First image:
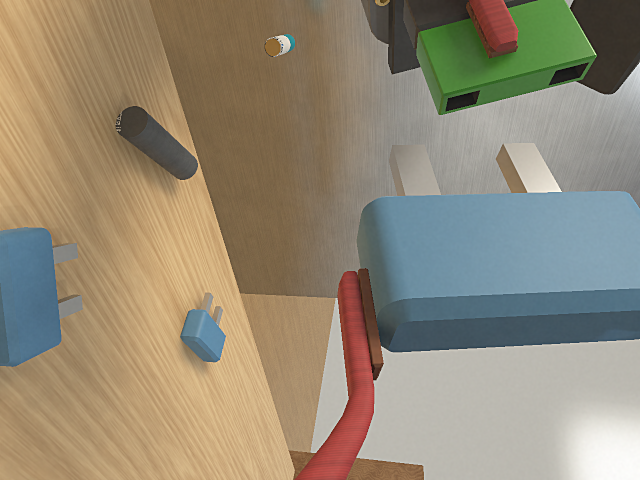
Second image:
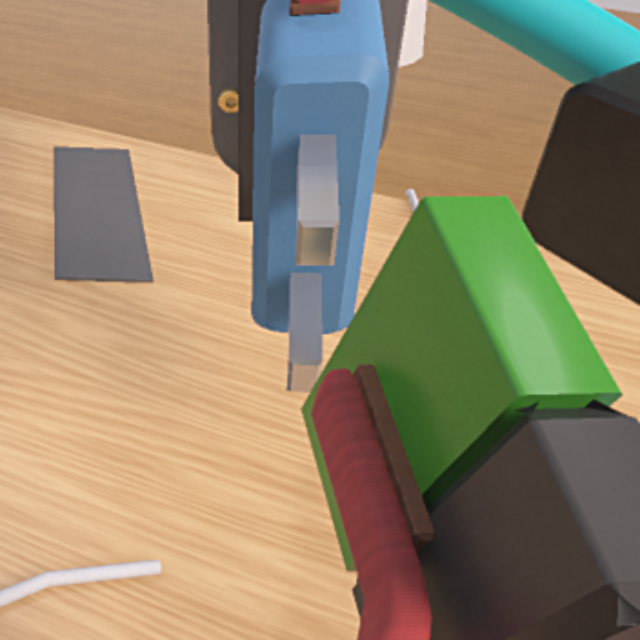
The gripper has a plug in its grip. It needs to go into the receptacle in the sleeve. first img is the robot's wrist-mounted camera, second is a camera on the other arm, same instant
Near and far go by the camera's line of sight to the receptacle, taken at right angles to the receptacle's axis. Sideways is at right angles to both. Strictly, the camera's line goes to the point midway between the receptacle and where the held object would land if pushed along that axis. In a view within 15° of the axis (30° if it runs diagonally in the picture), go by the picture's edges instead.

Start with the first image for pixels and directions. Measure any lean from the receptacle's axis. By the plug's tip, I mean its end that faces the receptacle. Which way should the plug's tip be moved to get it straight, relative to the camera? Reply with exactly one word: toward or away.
toward
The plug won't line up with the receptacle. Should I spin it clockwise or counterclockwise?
Spin it 13° counterclockwise.
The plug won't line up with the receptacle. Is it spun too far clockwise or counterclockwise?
It's spun 13° too far clockwise.
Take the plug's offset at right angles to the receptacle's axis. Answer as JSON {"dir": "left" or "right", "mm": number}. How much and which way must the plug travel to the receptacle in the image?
{"dir": "right", "mm": 13.7}
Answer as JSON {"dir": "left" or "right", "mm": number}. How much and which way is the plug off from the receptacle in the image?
{"dir": "left", "mm": 13.7}
